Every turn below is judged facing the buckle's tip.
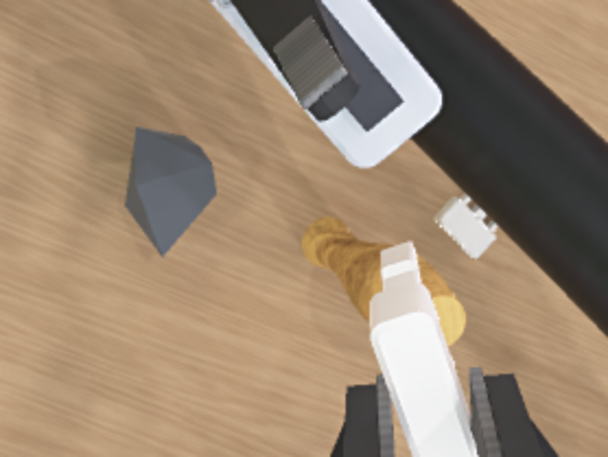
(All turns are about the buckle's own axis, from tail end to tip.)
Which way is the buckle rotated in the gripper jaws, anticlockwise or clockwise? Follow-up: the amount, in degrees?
Clockwise, 14 deg
